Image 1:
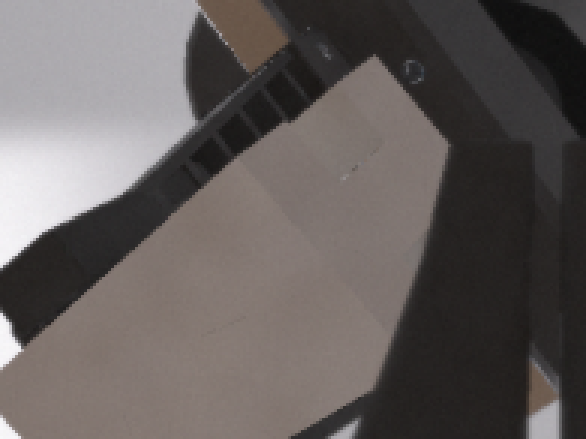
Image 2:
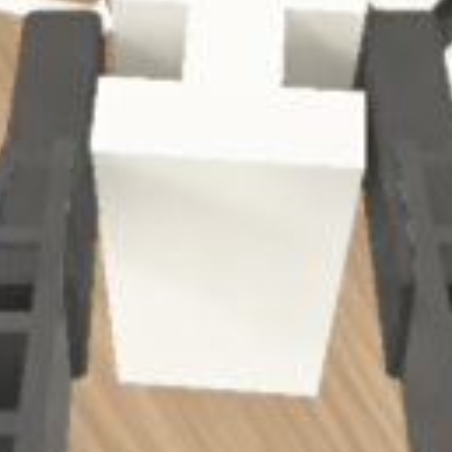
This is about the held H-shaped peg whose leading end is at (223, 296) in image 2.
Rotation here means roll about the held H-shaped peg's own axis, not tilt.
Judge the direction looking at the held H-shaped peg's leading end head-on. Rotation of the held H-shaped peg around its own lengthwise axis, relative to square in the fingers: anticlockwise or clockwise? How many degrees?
4° anticlockwise
